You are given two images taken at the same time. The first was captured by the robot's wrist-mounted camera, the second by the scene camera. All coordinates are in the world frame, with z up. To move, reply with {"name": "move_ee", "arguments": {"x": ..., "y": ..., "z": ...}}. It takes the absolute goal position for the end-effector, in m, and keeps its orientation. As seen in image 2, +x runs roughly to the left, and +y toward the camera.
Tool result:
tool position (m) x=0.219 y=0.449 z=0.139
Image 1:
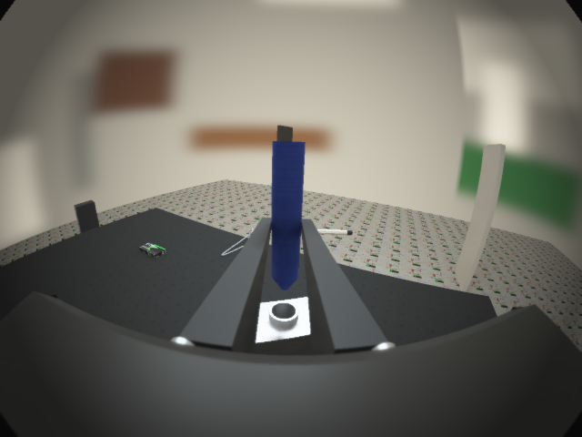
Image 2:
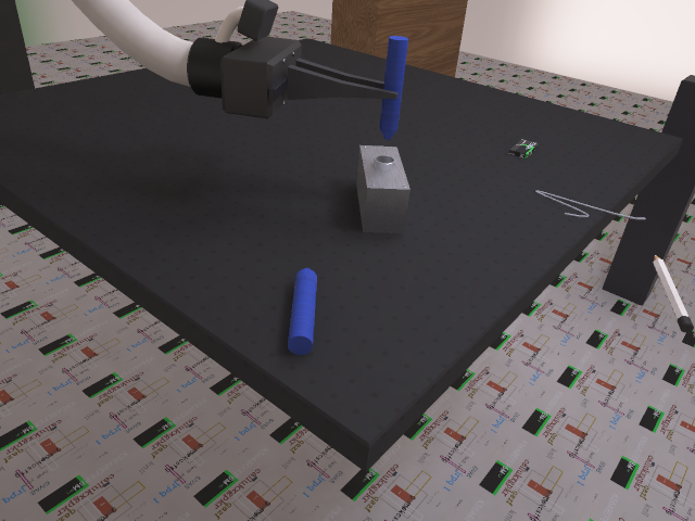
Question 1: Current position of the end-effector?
x=0.219 y=0.449 z=0.139
